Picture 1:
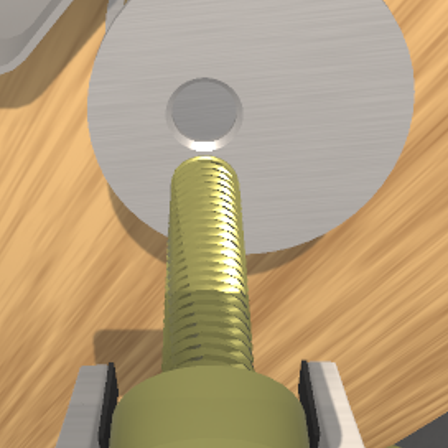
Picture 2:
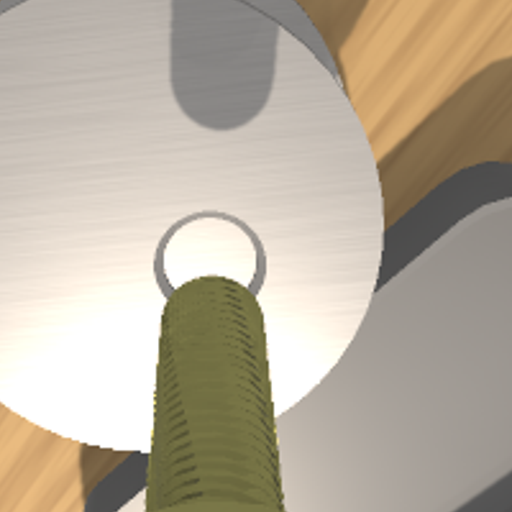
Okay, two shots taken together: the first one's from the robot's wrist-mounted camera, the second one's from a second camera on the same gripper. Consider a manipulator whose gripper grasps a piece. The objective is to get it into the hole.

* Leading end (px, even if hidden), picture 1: [204, 184]
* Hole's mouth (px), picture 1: [204, 116]
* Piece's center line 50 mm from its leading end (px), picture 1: [206, 306]
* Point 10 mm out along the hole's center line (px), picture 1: [204, 132]
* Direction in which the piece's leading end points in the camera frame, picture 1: [-0.01, -0.74, 0.67]
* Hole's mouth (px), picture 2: [210, 267]
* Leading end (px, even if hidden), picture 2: [211, 322]
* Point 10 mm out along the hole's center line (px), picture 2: [210, 286]
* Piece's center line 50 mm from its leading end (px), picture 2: [214, 469]
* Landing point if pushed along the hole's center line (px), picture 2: [210, 253]
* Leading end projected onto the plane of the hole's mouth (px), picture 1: [204, 124]
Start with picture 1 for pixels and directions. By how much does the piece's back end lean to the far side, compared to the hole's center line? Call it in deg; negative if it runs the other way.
0
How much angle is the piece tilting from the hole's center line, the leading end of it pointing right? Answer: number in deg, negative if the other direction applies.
0
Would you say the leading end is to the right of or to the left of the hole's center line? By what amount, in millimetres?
Left, 0.2 mm
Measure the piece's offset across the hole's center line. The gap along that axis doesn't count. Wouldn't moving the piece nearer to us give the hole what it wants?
Yes
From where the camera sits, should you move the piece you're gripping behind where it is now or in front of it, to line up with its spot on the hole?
In front
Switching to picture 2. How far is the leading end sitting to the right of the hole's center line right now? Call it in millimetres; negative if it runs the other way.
+0.2
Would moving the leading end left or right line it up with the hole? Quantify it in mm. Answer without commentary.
Left, 0.2 mm
